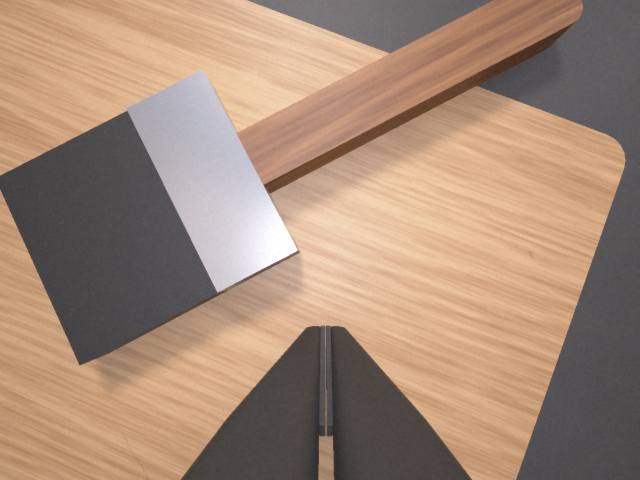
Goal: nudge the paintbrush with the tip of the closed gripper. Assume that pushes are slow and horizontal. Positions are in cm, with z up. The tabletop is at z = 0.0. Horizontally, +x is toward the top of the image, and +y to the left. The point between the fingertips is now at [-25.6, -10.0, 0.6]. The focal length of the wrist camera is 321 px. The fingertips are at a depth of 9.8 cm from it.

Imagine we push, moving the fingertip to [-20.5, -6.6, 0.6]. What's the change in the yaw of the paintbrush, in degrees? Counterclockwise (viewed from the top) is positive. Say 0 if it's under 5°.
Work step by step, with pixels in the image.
The push goes from [325, 330] to [219, 166].
In the image, it goes mostly up.
The center of mass is at [244, 169].
The push's line passes left of the center of mass.
Pushing up, left of the center of mass, turns it clockwise.
Answer: -18
